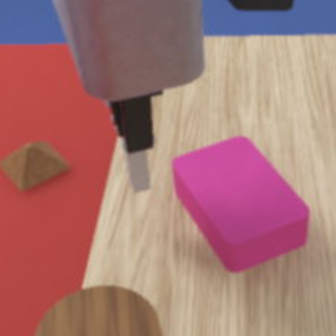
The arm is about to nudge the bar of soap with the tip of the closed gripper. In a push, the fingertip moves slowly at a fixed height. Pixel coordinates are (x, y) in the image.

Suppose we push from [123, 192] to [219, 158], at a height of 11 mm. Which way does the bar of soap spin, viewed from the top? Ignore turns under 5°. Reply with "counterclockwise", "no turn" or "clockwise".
clockwise
